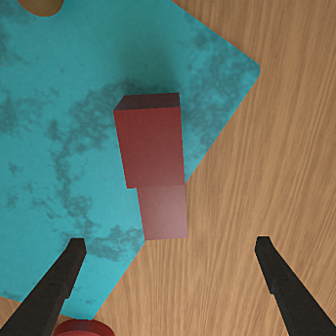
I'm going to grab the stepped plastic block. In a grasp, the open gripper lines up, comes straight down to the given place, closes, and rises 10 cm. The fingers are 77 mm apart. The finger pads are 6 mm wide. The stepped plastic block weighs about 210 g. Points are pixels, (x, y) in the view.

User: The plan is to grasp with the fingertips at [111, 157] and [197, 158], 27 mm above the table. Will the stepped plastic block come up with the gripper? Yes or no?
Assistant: Yes
